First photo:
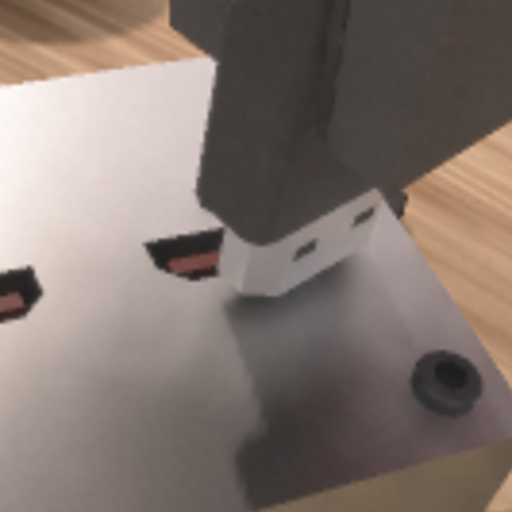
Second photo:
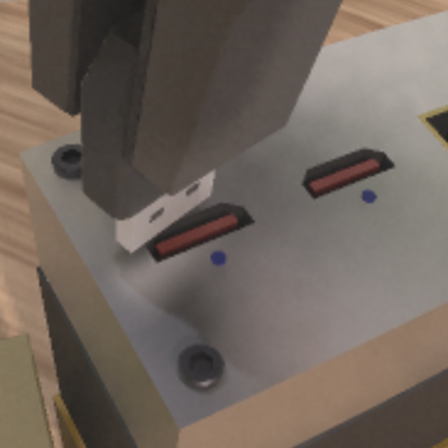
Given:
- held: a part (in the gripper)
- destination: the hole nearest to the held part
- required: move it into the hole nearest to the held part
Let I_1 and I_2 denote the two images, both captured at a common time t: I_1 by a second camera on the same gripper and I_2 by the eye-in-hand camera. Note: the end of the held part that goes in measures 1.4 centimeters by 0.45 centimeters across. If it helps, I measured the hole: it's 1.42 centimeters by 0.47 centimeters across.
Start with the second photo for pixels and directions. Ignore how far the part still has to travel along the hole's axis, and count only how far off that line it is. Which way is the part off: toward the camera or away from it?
Away from the camera, 0.7 mm.
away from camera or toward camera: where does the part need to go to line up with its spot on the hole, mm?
toward camera, 0.7 mm
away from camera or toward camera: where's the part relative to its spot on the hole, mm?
away from camera, 0.7 mm
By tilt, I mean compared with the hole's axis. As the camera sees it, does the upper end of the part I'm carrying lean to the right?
Yes
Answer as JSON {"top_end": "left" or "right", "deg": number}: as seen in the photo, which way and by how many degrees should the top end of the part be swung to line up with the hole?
{"top_end": "left", "deg": 3}
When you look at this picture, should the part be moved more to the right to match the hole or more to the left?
right
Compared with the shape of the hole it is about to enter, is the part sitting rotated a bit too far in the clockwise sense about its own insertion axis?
No
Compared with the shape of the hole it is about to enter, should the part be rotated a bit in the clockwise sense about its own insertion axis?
Yes
